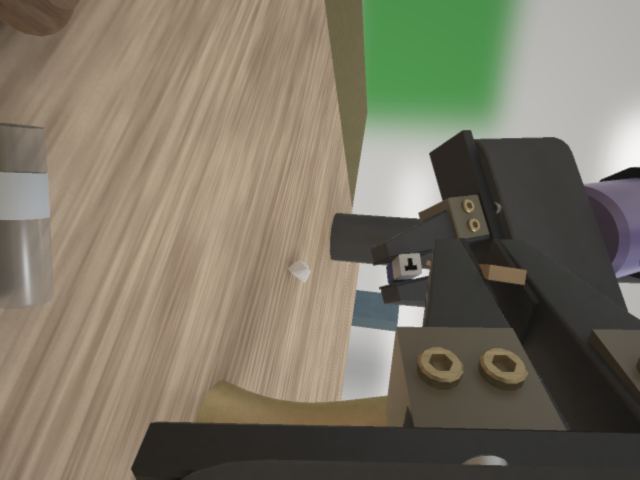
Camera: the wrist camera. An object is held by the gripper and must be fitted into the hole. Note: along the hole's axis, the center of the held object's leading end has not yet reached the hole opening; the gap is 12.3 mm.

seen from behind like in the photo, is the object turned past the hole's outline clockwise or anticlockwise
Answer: clockwise

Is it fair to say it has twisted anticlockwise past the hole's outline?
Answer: No

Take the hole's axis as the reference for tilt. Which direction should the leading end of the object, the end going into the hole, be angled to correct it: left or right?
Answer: left

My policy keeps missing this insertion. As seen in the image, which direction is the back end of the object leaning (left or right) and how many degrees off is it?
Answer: Left, 3 degrees

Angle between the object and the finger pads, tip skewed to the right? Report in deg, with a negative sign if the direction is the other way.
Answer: 0

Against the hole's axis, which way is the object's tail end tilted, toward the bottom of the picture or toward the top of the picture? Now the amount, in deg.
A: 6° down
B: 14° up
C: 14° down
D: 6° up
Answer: C
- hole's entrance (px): (410, 264)
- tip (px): (433, 259)
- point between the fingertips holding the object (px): (473, 258)
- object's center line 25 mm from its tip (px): (458, 264)
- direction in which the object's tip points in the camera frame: [0.03, 0.00, 1.00]
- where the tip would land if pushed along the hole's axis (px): (422, 266)
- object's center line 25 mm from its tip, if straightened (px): (463, 241)
